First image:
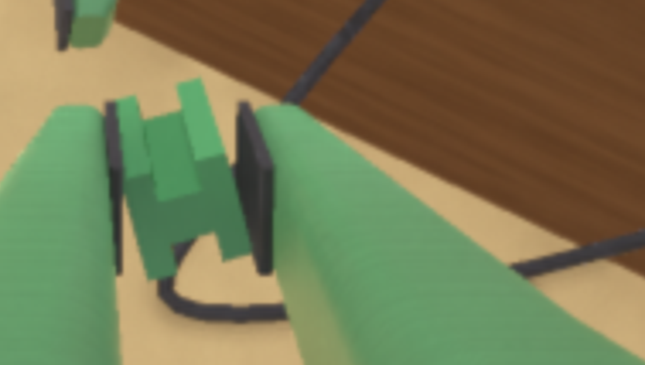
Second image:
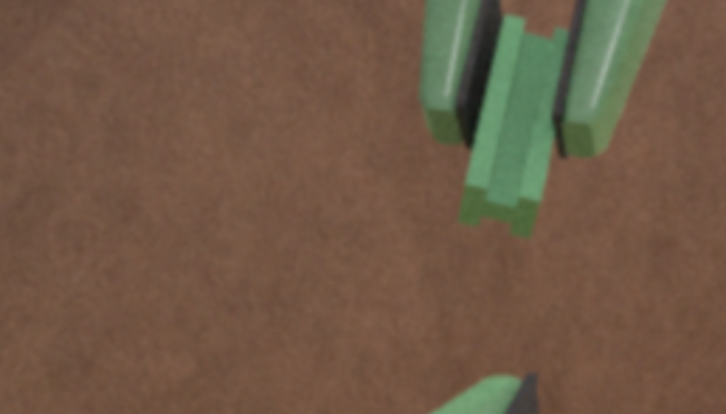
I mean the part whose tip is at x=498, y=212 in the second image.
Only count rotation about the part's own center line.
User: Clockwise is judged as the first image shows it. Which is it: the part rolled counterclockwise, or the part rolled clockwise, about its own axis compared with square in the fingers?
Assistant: counterclockwise
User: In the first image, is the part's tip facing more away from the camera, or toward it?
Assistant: away
